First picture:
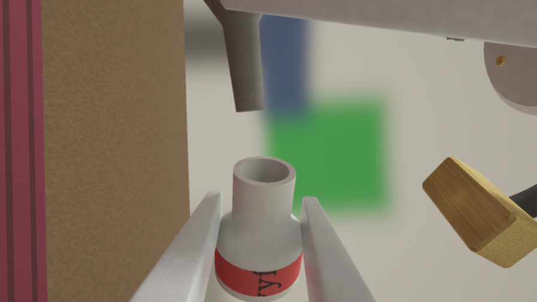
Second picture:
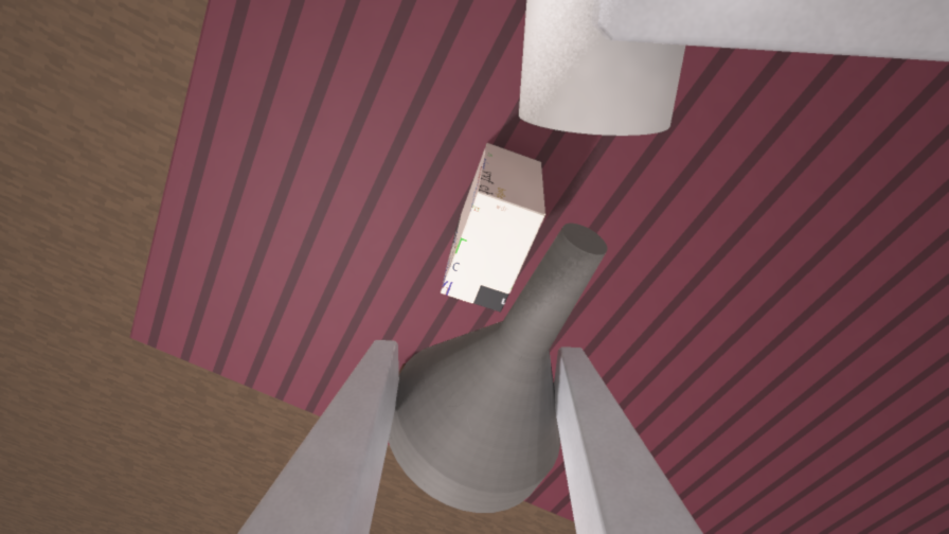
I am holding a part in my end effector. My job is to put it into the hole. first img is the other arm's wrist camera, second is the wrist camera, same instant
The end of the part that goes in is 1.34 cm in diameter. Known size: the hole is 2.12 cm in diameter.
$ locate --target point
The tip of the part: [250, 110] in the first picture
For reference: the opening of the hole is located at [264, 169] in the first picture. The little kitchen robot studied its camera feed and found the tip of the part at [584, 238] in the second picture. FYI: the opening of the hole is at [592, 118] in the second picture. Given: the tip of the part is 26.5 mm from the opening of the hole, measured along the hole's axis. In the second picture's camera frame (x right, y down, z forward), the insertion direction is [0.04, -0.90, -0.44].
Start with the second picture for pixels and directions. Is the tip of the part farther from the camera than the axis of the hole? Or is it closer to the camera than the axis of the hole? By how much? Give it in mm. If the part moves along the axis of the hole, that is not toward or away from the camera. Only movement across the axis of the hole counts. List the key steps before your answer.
The second picture: leading end at [584, 238], hole at [592, 118]
The first picture: leading end at [250, 110], hole at [264, 169]
Let g be the gap along the axis, d the offset away from the second picture's camera, and s the offset to the right in the second picture
s ≈ 1.6 mm
In the second picture it looks 24.8 mm out along the axis: 0.98 g - 0.18 d = 24.8
In the first picture it looks -7.1 mm across the axis (right is positive): -0.97 d + 0.23 s = -7.1
Solving: g = 26.7 mm, d = 7.7 mm
Answer: Farther, 7.7 mm
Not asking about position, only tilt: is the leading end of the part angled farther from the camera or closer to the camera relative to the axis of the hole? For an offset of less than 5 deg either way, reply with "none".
Closer
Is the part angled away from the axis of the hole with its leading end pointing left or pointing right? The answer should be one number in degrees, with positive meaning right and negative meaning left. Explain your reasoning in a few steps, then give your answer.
Leading end at [584, 238]
50 mm back along its center line: [496, 383]
If it were straight, that would be at [560, 418]
The difference has a component of 68.8 px left
At about 3.85 px/mm, that's 68.8 / 3.85 = 17.9 mm
Its tail end leans asin(17.9 / 50) = 21° that way, so its leading end points right
Answer: +21
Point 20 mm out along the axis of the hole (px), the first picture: [268, 125]
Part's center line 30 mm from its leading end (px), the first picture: [241, 29]
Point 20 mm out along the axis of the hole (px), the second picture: [579, 221]
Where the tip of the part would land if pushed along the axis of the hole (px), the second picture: [602, 112]
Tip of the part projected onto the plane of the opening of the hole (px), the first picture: [247, 172]
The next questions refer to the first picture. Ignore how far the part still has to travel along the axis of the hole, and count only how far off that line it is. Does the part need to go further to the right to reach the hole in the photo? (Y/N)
Y
